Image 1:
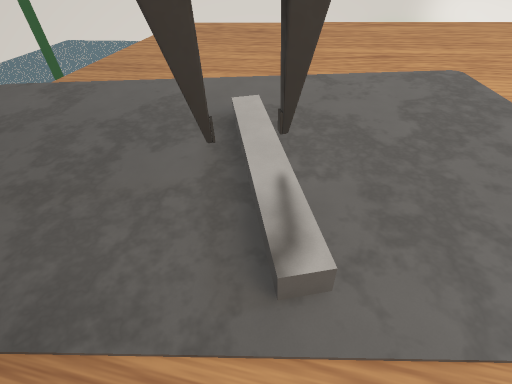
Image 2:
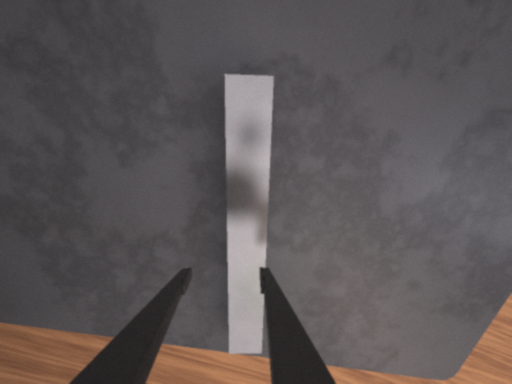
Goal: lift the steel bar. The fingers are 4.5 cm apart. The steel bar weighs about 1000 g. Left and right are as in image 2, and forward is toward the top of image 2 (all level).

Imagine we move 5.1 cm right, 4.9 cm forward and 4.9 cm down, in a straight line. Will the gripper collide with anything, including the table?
Yes.

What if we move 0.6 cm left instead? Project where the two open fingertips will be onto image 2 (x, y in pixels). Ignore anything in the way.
[182, 272] and [250, 271]

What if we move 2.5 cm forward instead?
[188, 238] and [259, 238]

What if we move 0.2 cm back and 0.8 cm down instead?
[195, 267] and [258, 266]
